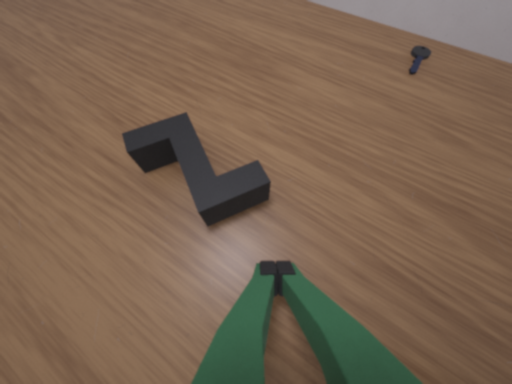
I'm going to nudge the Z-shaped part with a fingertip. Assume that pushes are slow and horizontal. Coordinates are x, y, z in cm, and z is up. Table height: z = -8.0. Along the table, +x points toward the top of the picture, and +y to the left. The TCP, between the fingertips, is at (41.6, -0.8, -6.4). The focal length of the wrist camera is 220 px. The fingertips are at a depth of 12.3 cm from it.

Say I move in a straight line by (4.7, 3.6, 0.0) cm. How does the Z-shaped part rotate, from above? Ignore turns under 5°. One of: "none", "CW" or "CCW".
none

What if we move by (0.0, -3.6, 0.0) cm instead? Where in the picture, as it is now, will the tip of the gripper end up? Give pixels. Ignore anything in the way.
(339, 270)

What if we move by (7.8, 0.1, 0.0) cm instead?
(269, 156)

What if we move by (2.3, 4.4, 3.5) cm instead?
(184, 208)
